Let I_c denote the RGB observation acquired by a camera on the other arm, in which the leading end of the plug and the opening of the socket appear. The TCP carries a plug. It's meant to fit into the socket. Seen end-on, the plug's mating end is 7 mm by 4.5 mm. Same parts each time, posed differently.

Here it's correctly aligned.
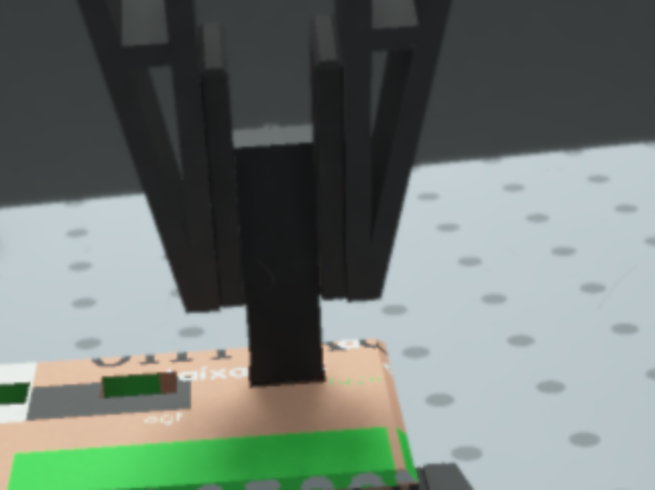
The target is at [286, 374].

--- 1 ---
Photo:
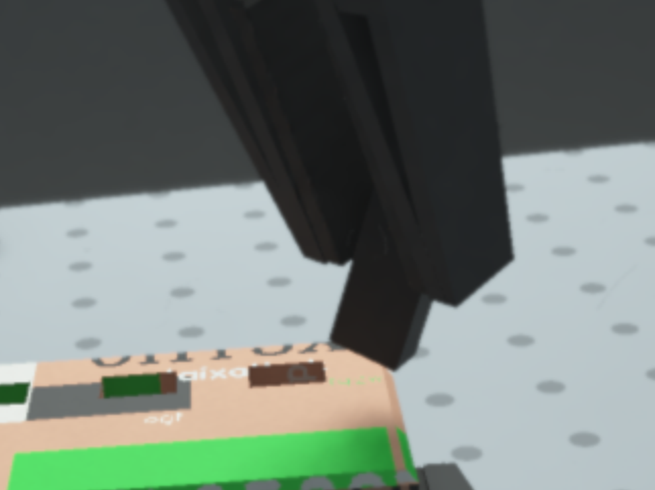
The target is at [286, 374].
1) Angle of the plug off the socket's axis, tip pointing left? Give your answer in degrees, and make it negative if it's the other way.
17

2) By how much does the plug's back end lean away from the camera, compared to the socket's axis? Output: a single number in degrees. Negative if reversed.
-4

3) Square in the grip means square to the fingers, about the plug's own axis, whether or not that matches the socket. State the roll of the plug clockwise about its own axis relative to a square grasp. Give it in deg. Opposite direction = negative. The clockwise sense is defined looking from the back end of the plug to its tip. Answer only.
-25

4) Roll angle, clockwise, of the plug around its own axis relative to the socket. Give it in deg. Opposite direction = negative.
30
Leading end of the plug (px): [371, 350]
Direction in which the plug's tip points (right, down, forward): [-0.24, 0.83, 0.51]

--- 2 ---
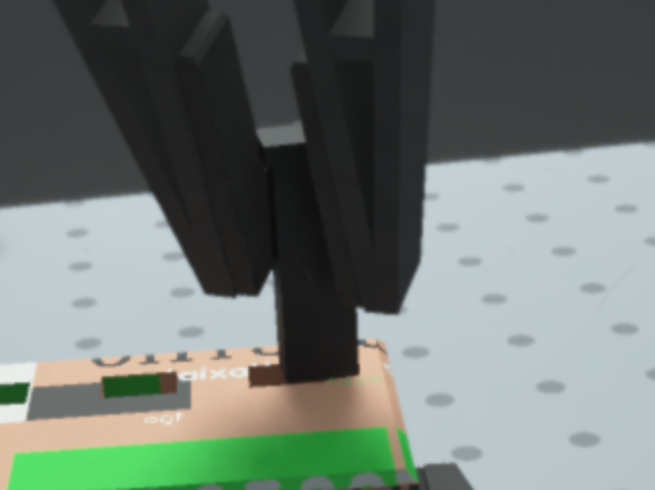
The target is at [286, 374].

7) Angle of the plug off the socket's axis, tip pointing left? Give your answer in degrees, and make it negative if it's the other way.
0

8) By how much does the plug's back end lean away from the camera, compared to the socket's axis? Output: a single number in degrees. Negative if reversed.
-1

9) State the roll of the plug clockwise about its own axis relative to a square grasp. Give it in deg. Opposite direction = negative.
-32

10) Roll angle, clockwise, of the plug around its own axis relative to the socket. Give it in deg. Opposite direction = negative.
-7
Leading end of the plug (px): [319, 371]
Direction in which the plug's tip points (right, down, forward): [0.06, 0.88, 0.47]

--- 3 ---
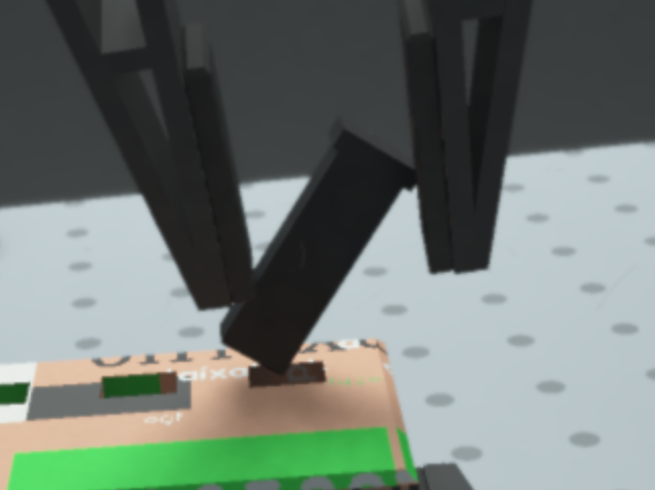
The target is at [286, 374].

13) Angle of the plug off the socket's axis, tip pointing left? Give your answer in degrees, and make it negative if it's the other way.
34

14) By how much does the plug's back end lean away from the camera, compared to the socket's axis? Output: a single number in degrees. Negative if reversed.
4

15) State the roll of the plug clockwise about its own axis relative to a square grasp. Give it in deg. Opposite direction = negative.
-4

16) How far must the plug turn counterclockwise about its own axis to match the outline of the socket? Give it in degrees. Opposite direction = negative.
0
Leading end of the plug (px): [249, 352]
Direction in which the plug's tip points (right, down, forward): [-0.51, 0.79, 0.33]

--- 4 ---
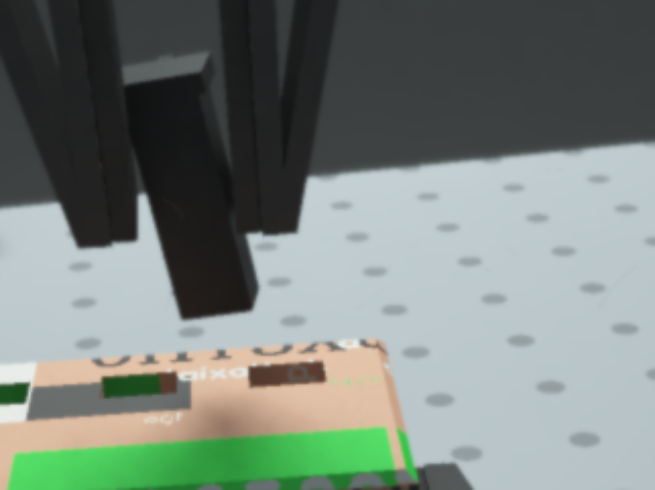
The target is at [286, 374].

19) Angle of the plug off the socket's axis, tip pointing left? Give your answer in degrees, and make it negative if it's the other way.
-9

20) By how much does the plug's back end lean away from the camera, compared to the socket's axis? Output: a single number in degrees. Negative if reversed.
-3

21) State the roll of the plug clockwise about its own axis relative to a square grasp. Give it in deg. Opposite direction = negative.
10

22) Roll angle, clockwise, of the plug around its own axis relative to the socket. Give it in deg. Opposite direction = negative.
10
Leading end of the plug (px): [221, 306]
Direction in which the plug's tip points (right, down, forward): [0.22, 0.84, 0.50]

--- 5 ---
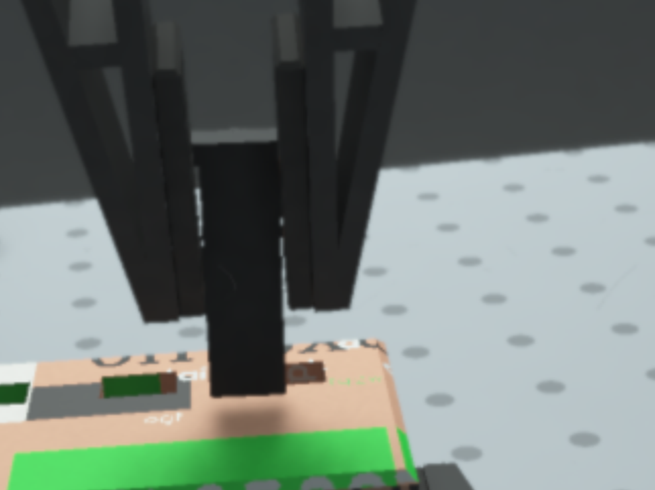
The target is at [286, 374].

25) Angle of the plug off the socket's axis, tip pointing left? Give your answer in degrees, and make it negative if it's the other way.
2

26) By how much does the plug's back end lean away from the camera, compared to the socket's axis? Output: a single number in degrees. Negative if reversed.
5

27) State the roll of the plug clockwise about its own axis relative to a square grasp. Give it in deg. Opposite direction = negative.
0

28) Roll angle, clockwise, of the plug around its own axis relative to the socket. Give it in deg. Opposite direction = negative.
0
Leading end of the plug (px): [247, 389]
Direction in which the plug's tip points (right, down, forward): [0.03, 0.93, 0.38]

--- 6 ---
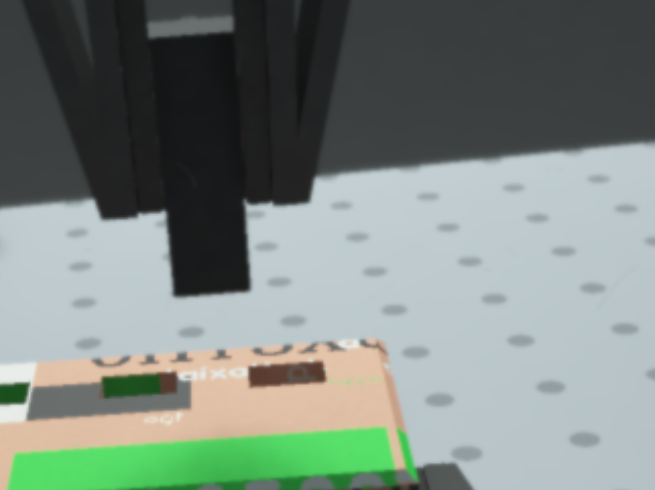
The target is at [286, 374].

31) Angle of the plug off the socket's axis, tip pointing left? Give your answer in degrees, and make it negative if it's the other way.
0

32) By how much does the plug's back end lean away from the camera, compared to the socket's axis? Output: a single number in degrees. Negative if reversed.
0

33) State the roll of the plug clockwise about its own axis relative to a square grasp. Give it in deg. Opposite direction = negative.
0

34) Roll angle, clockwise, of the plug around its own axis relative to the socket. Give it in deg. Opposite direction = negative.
-2
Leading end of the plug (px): [211, 286]
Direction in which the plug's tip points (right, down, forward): [0.06, 0.88, 0.46]

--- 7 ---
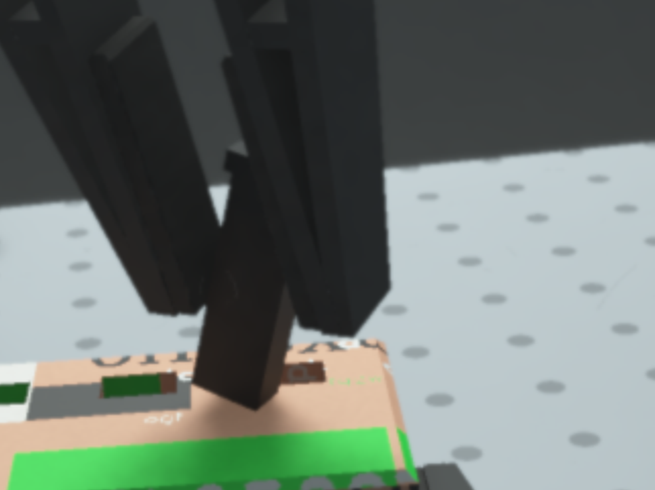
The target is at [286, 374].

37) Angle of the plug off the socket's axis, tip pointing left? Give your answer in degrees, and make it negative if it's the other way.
14

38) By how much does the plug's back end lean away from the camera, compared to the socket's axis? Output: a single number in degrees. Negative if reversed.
-4

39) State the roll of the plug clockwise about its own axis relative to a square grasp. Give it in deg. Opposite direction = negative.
-7

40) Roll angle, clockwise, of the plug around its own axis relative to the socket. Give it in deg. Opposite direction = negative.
29
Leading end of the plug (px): [233, 391]
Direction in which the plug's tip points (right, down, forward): [-0.19, 0.84, 0.50]
